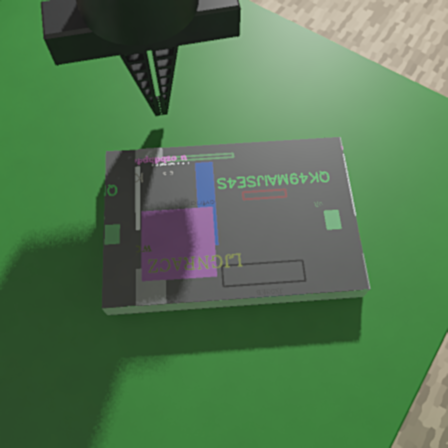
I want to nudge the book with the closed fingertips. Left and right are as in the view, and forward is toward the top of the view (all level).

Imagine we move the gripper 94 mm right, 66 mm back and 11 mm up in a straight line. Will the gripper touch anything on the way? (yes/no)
yes
